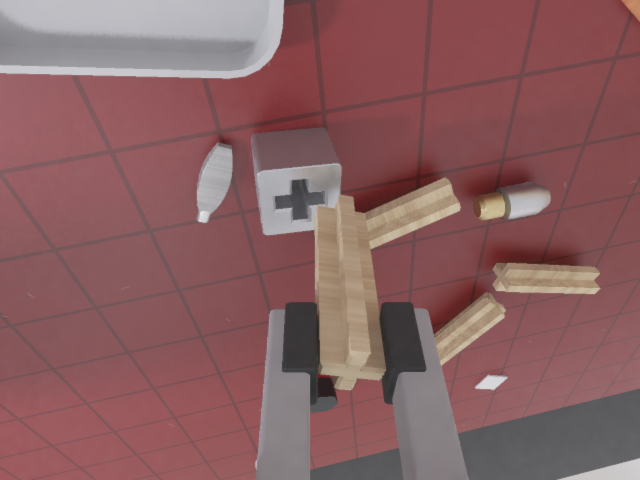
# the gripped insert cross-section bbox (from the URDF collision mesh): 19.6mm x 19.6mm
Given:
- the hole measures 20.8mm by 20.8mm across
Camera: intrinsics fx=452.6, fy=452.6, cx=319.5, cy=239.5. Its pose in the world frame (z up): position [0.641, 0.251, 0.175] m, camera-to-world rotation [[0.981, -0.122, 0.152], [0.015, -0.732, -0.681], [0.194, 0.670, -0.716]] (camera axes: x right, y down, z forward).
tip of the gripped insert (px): (339, 213)
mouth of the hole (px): (300, 201)
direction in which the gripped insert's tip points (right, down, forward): [-0.01, -0.67, 0.74]
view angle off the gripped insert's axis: 39°
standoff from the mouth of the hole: 9.5 mm
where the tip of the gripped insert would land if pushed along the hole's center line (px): (334, 199)
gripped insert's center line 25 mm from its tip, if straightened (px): (355, 256)

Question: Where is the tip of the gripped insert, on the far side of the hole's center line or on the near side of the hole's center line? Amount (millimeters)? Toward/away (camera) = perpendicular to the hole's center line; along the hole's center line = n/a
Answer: far side, 4.1 mm

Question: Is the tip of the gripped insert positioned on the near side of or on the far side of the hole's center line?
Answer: far side

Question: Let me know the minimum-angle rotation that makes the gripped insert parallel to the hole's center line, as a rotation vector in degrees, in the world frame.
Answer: [1, 10, 0]

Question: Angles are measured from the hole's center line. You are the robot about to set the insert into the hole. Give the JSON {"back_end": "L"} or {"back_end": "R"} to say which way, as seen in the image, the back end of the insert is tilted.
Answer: {"back_end": "L"}

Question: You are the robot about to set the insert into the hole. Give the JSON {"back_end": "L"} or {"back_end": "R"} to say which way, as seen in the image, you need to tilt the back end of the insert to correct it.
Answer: {"back_end": "R"}

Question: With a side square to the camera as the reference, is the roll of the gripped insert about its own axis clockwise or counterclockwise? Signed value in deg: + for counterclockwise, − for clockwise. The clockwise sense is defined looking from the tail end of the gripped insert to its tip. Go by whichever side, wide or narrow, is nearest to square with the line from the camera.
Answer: -17

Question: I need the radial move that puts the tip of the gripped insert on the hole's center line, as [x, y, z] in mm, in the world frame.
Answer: [-14.3, 0.6, 0.0]

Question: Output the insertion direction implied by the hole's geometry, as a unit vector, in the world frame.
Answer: [0.00, 0.00, -1.00]

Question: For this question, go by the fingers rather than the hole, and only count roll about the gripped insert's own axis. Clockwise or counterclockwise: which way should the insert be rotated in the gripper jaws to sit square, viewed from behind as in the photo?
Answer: Counterclockwise

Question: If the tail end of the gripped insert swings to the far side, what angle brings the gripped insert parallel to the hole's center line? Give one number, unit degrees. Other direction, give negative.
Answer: 3

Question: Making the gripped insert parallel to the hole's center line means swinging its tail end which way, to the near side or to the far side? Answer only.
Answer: far side

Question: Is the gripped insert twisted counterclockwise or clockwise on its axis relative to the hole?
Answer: clockwise

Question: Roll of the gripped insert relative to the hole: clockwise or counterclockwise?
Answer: clockwise
